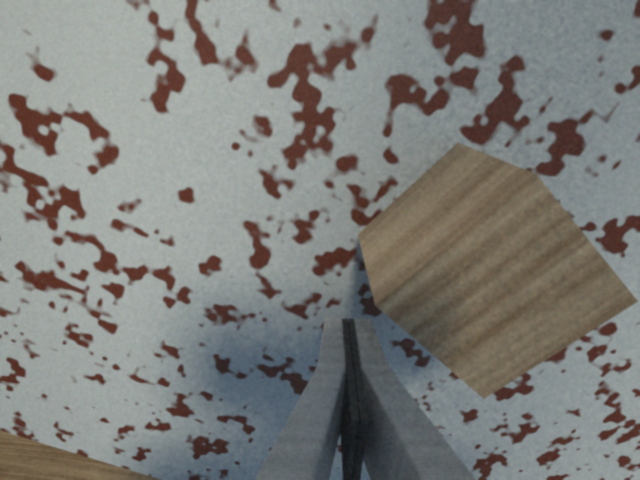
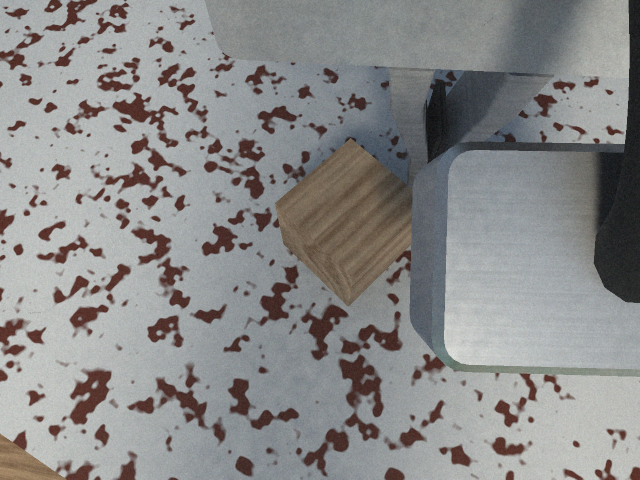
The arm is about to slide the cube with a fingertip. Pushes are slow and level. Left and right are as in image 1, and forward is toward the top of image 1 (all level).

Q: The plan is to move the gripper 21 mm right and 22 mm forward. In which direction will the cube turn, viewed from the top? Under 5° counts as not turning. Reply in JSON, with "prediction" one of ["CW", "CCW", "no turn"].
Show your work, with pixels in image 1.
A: The push goes from [345, 351] to [426, 286].
In image 1, it goes mostly right.
The center of mass is at [469, 261]. Projected to the push's height, it's at [465, 255].
The push's line passes through the center of mass.
Pushing right, through the center of mass, slides it with almost no turn.
Answer: {"prediction": "no turn"}

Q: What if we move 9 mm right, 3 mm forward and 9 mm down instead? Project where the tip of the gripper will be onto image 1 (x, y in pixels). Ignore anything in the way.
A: [371, 325]

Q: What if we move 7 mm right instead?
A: [370, 351]

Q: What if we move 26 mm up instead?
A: [352, 432]
